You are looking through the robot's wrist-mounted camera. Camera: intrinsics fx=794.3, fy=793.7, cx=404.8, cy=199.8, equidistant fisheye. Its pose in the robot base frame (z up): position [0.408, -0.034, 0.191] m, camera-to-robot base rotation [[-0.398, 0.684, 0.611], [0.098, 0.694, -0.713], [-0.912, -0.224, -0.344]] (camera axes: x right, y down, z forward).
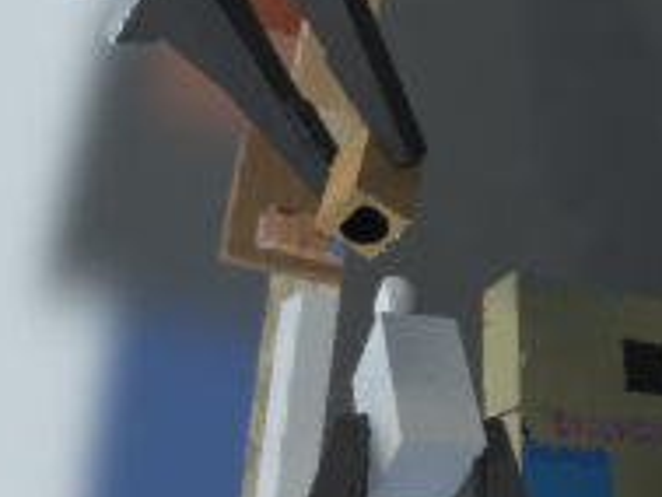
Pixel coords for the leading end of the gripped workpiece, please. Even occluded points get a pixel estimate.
(391, 289)
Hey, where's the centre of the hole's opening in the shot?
(363, 225)
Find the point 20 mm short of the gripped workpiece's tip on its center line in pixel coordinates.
(406, 370)
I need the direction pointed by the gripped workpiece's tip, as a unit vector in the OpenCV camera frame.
[-0.14, -0.62, 0.77]
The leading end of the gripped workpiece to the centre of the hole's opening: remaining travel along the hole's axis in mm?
6 mm
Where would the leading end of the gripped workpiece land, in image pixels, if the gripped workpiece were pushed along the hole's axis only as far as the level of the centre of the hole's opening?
(394, 267)
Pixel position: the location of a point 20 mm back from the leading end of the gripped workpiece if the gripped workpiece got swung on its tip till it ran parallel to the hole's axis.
(377, 371)
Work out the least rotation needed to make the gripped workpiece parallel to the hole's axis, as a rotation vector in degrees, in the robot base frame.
[13, 1, -6]
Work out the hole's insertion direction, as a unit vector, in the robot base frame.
[0.00, -0.98, -0.22]
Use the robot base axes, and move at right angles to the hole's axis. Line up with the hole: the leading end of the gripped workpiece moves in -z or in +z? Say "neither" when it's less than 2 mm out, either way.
+z
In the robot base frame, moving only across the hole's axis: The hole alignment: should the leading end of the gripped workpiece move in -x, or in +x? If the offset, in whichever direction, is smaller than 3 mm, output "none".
-x
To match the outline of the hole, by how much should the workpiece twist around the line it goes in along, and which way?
Clockwise, 21°.
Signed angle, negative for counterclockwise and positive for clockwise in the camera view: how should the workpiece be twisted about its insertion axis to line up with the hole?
21°
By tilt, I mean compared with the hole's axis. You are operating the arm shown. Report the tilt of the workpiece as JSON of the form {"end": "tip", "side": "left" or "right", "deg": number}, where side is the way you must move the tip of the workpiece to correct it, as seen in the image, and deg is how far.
{"end": "tip", "side": "right", "deg": 14}
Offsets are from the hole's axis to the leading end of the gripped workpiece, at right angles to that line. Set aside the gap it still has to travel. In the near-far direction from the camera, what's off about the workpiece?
It's too far from the camera.
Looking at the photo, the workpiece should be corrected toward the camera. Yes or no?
Yes
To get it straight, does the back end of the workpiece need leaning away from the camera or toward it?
Away from the camera
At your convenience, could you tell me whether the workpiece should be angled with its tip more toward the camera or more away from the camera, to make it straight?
Toward
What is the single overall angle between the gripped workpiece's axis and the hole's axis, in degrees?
14
